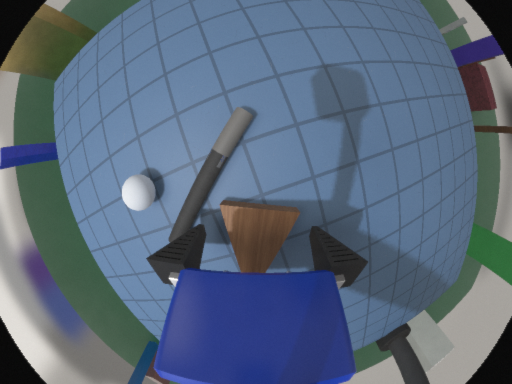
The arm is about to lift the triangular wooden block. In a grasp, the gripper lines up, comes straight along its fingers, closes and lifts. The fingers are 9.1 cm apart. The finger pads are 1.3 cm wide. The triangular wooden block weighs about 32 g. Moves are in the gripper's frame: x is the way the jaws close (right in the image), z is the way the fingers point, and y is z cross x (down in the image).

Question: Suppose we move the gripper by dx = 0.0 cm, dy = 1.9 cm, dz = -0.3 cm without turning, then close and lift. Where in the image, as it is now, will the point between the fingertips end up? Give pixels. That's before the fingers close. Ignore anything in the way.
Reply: [257, 249]

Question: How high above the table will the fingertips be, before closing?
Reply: 1.6 cm

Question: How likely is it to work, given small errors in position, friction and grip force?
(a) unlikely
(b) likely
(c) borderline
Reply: a
